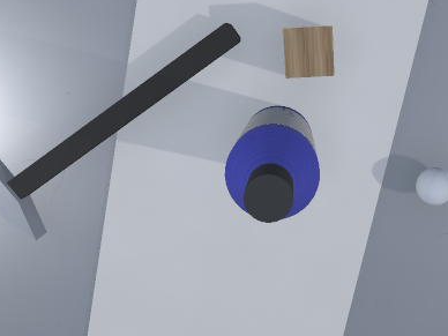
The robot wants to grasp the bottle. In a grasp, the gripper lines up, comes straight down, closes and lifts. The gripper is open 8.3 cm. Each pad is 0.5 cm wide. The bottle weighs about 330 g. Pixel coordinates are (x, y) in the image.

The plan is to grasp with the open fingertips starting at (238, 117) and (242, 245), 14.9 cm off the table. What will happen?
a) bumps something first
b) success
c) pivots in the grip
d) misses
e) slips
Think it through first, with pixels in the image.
Way in: clear.
The fingers overlap it by 0.2 cm from their tips.
They meet a corner or a slope.
That's too steep for friction to hold.
Answer: e
